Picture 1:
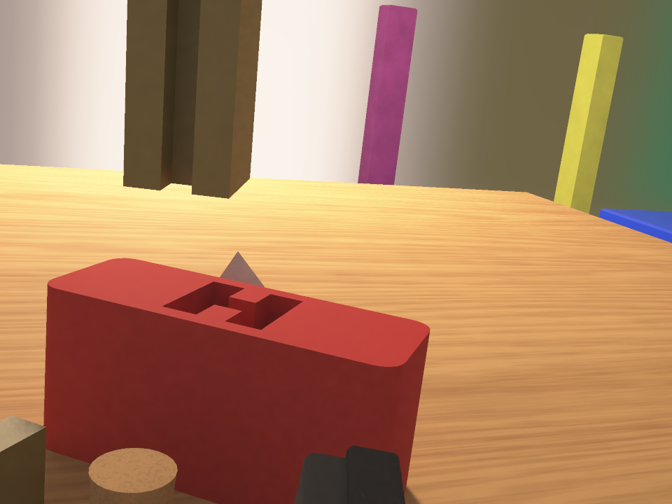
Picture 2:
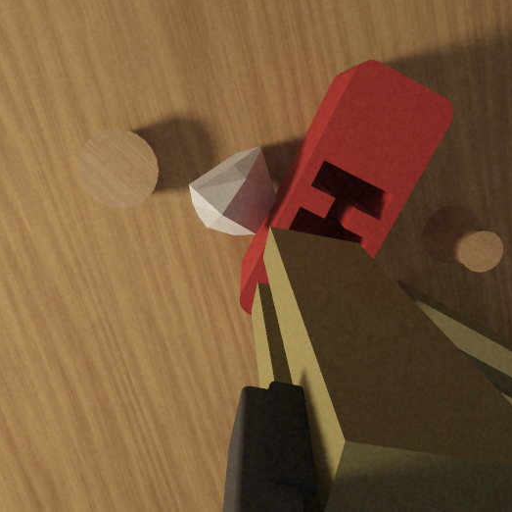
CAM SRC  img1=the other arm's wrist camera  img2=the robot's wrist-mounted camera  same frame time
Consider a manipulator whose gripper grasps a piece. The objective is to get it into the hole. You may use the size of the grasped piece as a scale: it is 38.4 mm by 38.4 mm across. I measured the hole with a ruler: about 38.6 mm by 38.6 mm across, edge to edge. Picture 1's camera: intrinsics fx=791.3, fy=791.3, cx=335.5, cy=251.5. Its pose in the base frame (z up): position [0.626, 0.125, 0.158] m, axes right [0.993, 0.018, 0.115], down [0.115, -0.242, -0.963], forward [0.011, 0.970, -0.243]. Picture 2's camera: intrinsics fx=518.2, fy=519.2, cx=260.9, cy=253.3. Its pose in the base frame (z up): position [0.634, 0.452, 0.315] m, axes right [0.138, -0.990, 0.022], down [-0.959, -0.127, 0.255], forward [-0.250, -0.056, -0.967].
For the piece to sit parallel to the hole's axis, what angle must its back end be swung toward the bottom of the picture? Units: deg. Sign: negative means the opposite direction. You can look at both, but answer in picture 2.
-1.2
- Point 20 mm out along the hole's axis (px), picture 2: (347, 221)
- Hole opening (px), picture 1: (235, 303)
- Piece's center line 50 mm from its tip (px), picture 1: (196, 46)
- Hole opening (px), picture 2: (340, 213)
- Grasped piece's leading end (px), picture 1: (190, 182)
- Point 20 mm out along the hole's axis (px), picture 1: (240, 251)
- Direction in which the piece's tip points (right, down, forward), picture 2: [-0.06, -0.27, 0.96]
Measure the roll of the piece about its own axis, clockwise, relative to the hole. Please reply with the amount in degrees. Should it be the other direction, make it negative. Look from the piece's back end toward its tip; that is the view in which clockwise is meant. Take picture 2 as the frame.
-14.6
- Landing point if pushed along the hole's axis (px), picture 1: (183, 282)
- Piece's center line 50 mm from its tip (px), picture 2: (325, 325)
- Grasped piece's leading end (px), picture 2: (304, 277)
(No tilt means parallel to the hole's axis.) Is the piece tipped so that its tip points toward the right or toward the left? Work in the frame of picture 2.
Its tip points toward the left.
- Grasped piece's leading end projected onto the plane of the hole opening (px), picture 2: (296, 253)
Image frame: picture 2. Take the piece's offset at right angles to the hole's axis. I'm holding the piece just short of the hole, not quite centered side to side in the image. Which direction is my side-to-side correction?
Rightward.
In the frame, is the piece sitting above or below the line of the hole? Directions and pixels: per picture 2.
Below
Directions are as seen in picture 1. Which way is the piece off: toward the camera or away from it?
Away from the camera, 21.5 mm.
